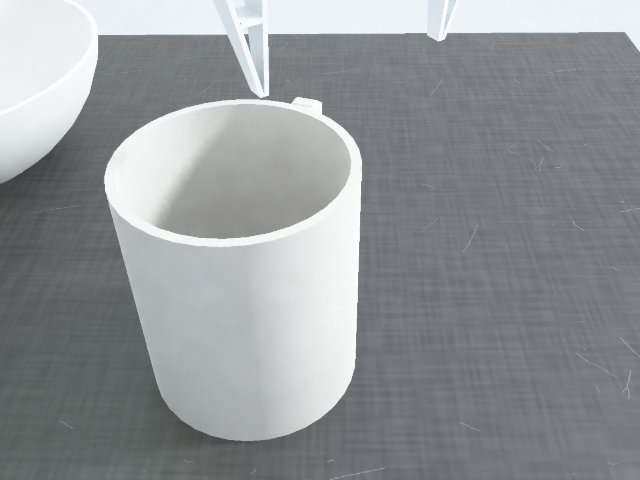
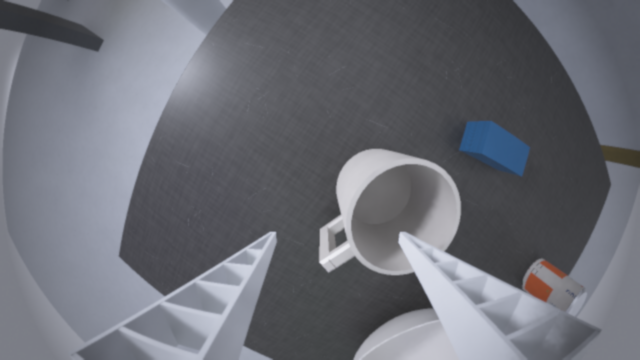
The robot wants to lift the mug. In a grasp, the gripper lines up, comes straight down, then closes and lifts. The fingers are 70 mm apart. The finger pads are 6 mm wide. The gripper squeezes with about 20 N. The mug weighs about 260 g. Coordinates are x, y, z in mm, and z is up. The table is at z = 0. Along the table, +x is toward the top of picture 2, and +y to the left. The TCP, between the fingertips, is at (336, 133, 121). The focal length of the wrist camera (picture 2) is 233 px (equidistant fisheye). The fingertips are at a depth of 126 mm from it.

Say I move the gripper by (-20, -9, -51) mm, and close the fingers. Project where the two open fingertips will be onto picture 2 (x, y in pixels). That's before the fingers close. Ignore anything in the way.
(301, 233) and (388, 233)

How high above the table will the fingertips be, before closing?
70 mm

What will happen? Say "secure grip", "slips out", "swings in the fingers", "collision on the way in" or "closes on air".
swings in the fingers

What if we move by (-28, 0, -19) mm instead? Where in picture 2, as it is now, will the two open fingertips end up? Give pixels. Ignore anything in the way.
(284, 262) and (386, 262)

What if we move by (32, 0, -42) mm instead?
(285, 169) and (384, 170)

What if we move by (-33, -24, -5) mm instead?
(319, 281) and (423, 276)

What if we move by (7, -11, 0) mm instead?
(295, 225) and (419, 224)
